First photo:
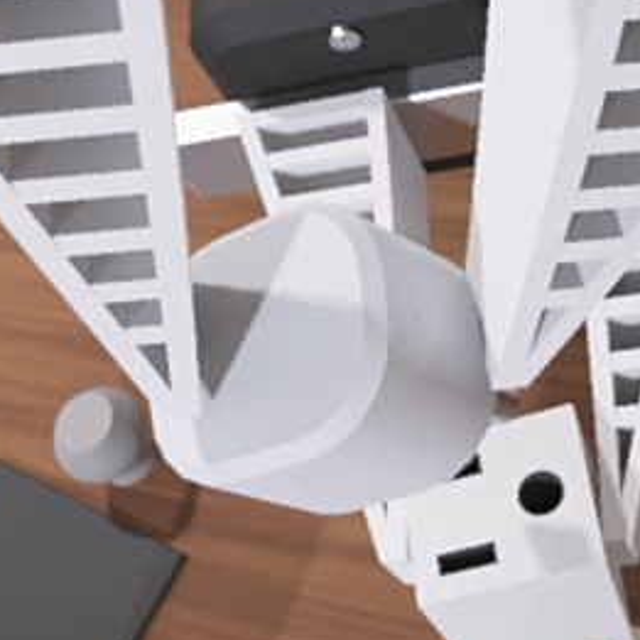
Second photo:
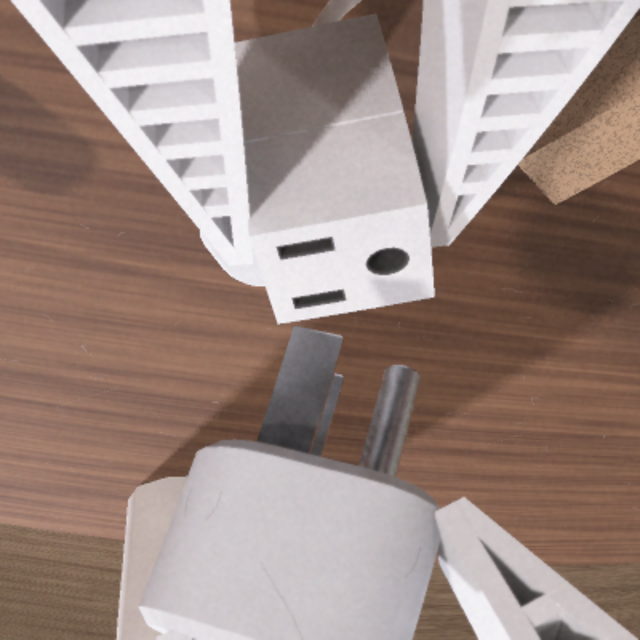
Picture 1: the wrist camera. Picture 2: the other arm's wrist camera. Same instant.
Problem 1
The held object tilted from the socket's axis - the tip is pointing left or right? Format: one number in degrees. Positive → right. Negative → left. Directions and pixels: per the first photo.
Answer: +22
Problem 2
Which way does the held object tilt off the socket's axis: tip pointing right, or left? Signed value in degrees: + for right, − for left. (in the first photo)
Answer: +22
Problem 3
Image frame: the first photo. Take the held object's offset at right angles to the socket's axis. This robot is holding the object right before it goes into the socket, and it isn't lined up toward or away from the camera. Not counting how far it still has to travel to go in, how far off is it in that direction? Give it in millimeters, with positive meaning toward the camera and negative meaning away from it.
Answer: -4 mm
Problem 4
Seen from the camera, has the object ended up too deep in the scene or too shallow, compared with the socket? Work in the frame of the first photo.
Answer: Too deep
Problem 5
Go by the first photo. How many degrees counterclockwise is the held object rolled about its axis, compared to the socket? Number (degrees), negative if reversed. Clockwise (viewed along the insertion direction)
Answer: -7
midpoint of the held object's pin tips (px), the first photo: [463, 418]
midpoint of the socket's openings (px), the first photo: [497, 504]
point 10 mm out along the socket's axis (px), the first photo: [482, 476]
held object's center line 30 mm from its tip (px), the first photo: [310, 362]
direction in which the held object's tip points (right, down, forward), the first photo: [0.78, 0.29, 0.56]
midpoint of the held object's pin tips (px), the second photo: [359, 361]
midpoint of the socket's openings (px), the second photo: [347, 268]
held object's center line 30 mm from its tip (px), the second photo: [290, 586]
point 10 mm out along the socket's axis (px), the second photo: [355, 326]
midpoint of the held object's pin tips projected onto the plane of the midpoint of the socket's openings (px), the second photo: [344, 250]
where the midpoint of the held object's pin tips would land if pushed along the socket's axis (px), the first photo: [492, 473]
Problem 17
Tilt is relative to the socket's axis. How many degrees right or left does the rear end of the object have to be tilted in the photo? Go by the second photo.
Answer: 21° right.
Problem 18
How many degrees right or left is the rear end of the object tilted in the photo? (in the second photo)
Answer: 21° left.
